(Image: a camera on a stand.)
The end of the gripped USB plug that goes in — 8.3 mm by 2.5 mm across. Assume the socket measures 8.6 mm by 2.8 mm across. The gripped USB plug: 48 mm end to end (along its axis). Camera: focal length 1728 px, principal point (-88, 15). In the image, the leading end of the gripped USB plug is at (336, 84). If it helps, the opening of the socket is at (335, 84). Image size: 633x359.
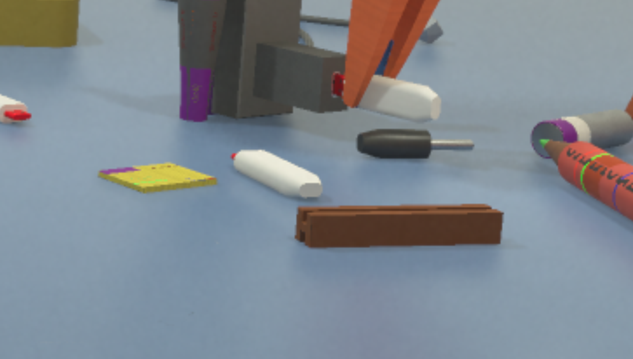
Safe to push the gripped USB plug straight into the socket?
Yes. It's lined up and straight, so push it straight in.
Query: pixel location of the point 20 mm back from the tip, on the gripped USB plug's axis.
(376, 93)
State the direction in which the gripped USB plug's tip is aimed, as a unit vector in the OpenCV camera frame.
[-0.54, -0.14, 0.83]
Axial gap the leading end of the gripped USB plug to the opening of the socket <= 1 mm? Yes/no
yes
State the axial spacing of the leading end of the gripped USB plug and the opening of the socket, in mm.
0.2
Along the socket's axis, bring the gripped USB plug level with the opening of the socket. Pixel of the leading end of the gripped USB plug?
(335, 84)
